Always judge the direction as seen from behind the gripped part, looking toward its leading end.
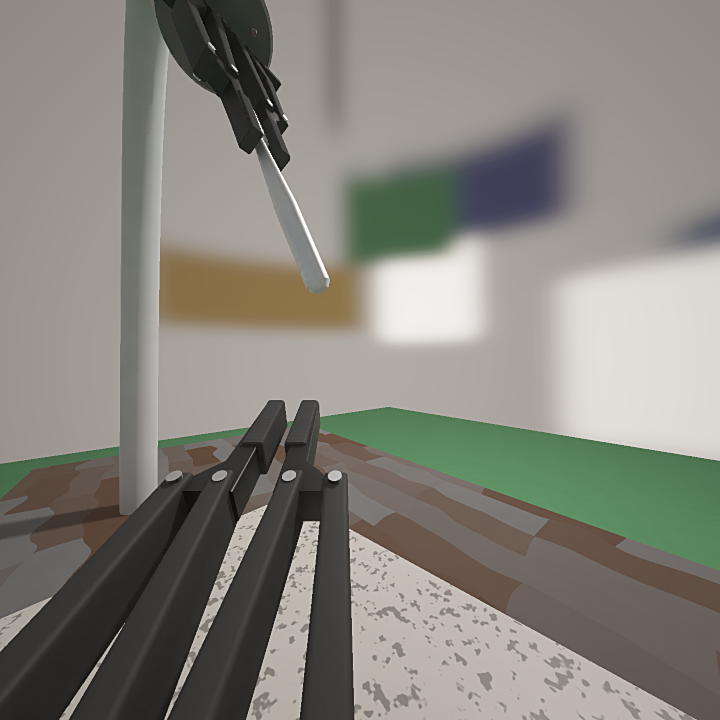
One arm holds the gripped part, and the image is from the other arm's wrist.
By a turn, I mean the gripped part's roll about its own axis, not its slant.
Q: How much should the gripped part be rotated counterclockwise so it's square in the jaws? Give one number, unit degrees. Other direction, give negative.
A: -19.2

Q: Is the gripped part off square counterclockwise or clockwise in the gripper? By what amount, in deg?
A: counterclockwise, 19.2°
